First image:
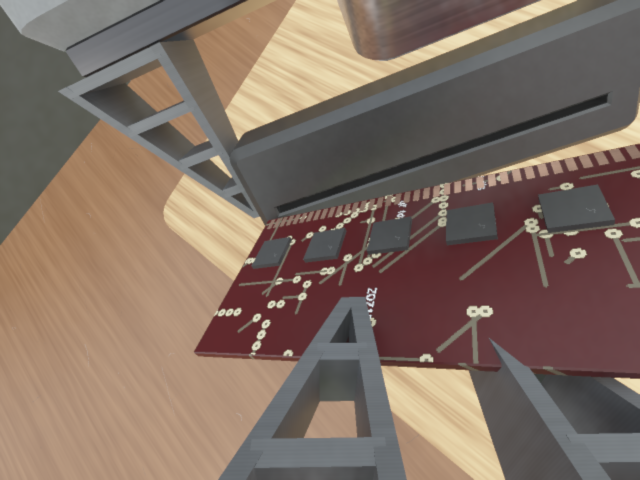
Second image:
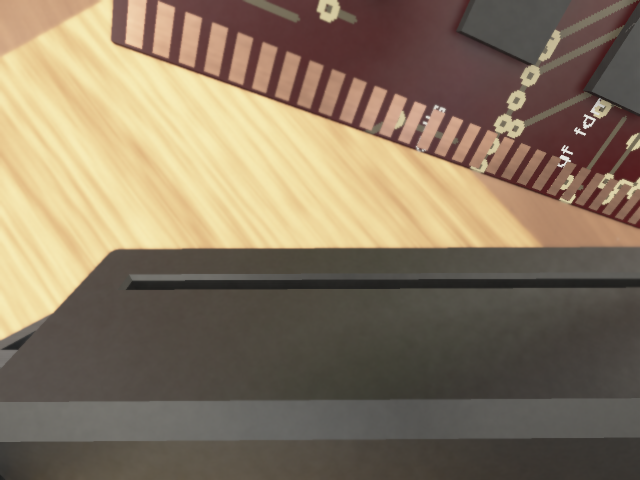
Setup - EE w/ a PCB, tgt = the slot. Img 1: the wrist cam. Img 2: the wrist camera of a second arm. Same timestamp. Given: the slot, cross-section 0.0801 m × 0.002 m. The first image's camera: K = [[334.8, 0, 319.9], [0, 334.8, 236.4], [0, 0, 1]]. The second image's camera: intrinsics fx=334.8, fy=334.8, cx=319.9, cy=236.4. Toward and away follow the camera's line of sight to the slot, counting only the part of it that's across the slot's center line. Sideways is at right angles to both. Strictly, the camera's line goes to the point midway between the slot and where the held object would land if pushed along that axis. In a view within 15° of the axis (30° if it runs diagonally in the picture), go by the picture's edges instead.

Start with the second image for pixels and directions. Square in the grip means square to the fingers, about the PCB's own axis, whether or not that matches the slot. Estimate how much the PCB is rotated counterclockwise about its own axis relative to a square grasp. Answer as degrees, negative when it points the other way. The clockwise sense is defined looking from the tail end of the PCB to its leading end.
27
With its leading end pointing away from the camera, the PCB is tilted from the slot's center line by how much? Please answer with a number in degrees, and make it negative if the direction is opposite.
-14
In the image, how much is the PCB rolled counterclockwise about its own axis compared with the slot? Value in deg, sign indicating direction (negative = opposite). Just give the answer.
4
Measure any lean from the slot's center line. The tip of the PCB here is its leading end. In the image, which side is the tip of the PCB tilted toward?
Left
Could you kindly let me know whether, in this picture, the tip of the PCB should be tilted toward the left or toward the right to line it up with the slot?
The tip should be tilted toward the right.
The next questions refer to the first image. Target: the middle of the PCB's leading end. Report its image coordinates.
(417, 192)
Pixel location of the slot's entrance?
(428, 160)
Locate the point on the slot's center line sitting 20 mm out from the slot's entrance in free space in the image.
(456, 198)
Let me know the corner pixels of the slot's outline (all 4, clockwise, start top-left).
(281, 206), (602, 96), (601, 105), (284, 212)
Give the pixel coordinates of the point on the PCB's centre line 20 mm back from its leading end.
(409, 261)
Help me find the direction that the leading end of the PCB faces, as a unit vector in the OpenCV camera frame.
[0.27, -0.69, 0.67]
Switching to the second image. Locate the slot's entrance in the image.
(437, 280)
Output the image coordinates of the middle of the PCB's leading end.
(515, 185)
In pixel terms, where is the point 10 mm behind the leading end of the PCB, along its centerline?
(575, 89)
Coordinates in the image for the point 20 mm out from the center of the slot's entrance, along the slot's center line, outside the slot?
(474, 121)
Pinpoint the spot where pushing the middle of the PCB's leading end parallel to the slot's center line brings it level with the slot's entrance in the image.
(483, 281)
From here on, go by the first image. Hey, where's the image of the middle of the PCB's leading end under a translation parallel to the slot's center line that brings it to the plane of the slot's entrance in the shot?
(404, 167)
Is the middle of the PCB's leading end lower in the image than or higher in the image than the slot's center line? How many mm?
1.8 mm lower
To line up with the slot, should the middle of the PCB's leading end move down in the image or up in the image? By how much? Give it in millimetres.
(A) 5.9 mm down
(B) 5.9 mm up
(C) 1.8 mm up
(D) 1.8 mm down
C
